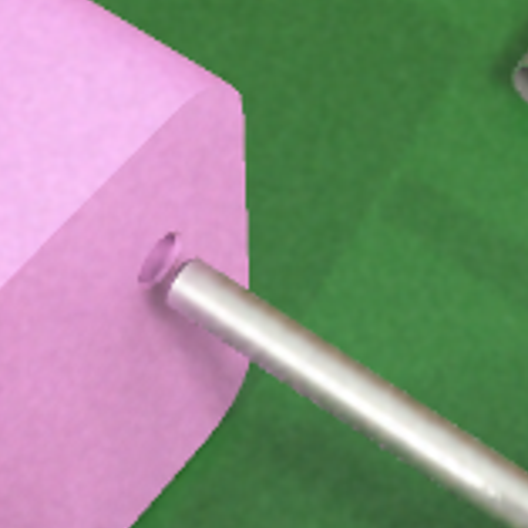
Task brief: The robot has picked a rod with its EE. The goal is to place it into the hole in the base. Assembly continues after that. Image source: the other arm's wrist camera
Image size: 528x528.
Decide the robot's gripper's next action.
Tilt the rod's back end 5 degrees towards the camera, pivoting on its tip. Move the rod 1.4 mm away from the camera. Then guide it straight in.

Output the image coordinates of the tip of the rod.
(178, 278)

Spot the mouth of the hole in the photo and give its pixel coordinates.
(160, 260)

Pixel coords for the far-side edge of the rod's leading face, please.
(183, 281)

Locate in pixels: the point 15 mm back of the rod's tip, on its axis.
(341, 385)

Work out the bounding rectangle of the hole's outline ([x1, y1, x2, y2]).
[141, 235, 178, 285]

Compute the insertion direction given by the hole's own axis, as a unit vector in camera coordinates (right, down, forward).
[-0.77, -0.50, 0.39]

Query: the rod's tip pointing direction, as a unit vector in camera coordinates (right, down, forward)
[-0.80, -0.52, 0.31]

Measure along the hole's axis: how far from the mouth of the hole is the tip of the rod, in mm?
2.6 mm

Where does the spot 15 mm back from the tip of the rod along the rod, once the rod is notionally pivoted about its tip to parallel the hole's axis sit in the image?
(337, 385)

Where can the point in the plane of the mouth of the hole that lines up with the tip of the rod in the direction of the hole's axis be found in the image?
(152, 260)
